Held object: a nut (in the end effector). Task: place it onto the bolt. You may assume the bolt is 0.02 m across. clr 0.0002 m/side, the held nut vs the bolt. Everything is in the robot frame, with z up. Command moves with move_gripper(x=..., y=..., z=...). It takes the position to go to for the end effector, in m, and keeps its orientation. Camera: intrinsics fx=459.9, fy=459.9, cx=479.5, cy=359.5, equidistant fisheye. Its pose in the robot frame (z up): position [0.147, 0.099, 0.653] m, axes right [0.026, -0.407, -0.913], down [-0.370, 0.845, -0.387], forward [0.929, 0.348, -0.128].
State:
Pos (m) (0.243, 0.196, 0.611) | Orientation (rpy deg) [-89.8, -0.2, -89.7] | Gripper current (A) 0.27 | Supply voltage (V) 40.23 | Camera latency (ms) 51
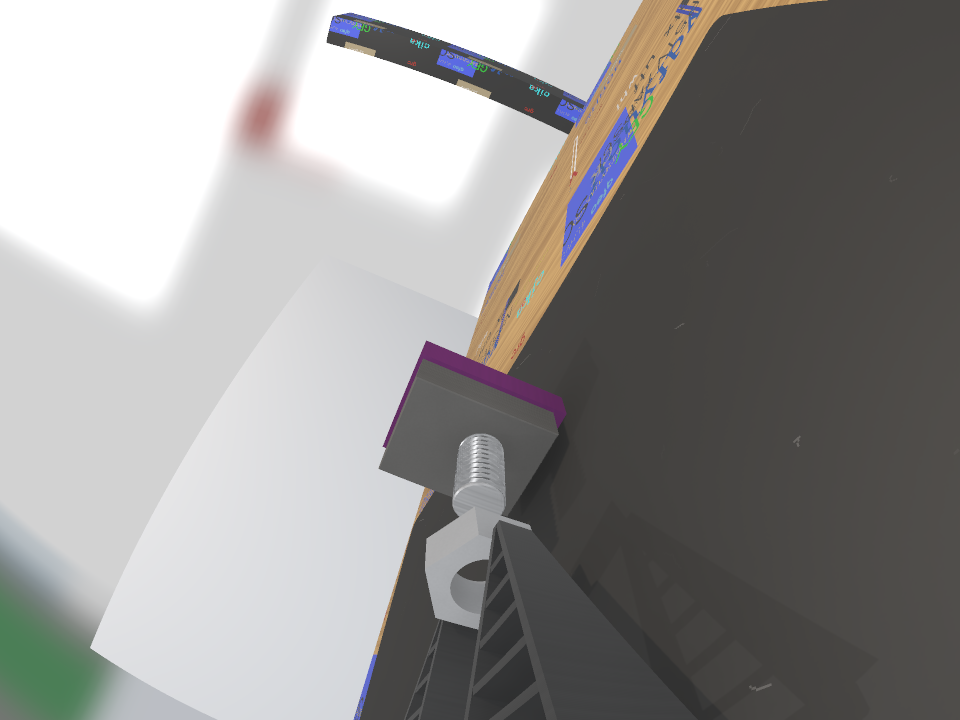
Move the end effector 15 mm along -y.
move_gripper(x=0.243, y=0.181, z=0.611)
